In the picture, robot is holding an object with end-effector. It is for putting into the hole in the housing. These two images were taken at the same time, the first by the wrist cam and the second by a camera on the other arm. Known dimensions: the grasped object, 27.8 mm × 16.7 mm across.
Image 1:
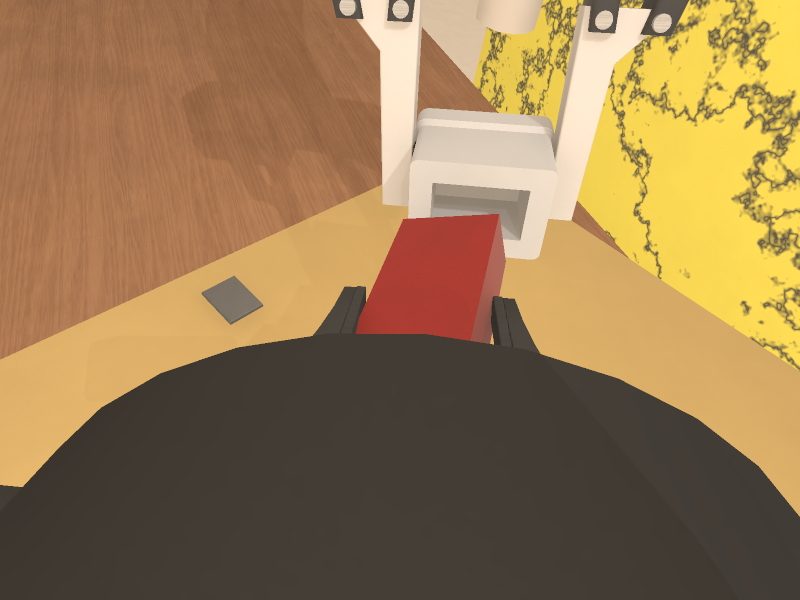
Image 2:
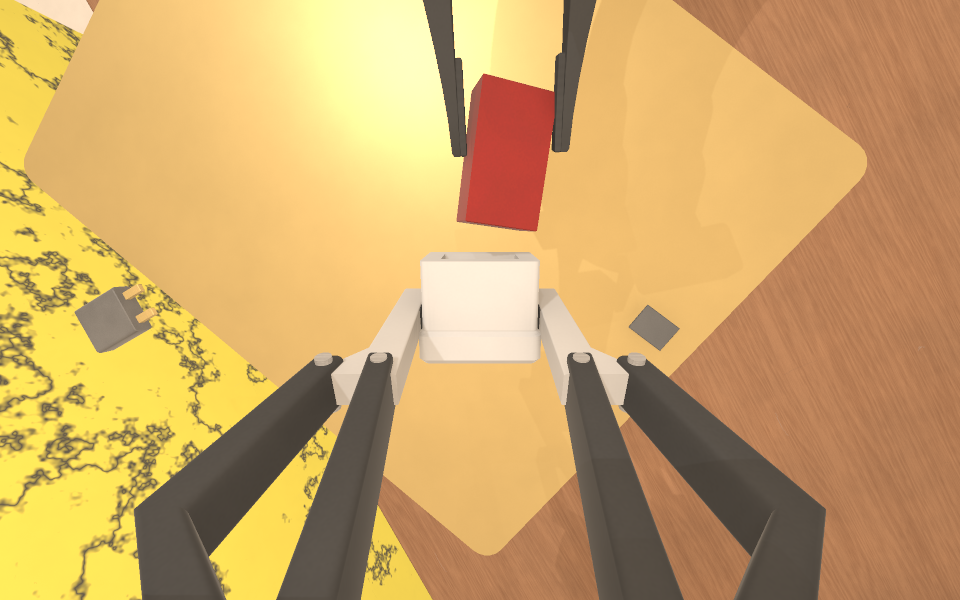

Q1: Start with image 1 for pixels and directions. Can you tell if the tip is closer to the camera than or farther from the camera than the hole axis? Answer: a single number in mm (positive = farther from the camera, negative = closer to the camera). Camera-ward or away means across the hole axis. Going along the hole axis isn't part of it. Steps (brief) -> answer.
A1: Image 1: tip at (455, 239), hole at (477, 212)
Image 2: tip at (495, 226), hole at (480, 256)
Let g be the gap along the axis, d the offset away from image 1's camera, and s the offset to the right in image 1
s ≈ -6.1 mm
In image 1 it looks 7.9 mm out along the axis: 0.52 g + 0.86 d + 0.03 s = 7.9
In image 2 it looks 11.4 mm out along the axis: 0.99 g + 0.12 d - 0.01 s = 11.4
Solving: g = 11.1 mm, d = 2.7 mm
=> 2.7
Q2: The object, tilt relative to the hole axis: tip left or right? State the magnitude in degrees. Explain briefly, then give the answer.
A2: Tip at (455, 239)
30 mm back along its center line: (432, 311)
If it were straight, that would be at (448, 307)
The difference has a component of 15.9 px left
At about 4.0 px/mm, that's 15.9 / 4.0 = 4.0 mm
Its back end leans asin(4.0 / 30) = 8° that way, so its tip points right
=> 8 degrees right
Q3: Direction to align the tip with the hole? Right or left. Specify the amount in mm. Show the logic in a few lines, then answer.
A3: Tip at (455, 239), hole at (477, 212)
Gap along the axis ≈ 11.1 mm
Pushed straight in, it lands at (456, 219)
Its miss has a component of 20.1 px left
Scale that way ≈ 3.3 px/mm
Offset = 20.1 / 3.3 = 6.1 mm
=> 6.1 mm right
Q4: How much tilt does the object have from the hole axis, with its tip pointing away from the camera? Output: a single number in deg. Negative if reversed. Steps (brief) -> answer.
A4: Tip at (455, 239)
30 mm back along its center line: (432, 311)
If it were straight, that would be at (448, 307)
The difference has a component of 5.8 px farther from the camera
At about 2.98 px/mm, that's 5.8 / 2.98 = 1.9 mm
Its back end leans asin(1.9 / 30) = 4° that way, so its tip points closer to the camera
=> -4
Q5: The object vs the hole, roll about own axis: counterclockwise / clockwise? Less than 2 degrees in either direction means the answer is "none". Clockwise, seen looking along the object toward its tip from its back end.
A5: Counterclockwise
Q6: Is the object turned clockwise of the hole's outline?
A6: No.
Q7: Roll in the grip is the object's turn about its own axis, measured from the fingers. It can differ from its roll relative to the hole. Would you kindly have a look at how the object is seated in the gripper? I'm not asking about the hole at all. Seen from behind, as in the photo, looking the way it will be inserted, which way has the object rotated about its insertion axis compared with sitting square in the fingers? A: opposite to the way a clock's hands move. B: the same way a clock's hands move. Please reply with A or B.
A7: A
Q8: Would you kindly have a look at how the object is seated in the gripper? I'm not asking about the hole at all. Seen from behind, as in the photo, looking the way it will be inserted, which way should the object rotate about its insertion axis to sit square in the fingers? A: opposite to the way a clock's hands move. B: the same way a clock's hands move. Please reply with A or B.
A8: B
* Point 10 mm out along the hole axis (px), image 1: (476, 230)
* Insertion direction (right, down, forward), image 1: [0.13, -0.65, 0.75]
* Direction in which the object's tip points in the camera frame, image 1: [0.26, -0.68, 0.68]
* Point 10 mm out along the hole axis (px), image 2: (480, 229)
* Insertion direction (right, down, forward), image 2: [0.00, 0.97, 0.24]
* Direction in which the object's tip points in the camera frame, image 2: [-0.13, 0.98, 0.17]
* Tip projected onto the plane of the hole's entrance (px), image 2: (495, 255)
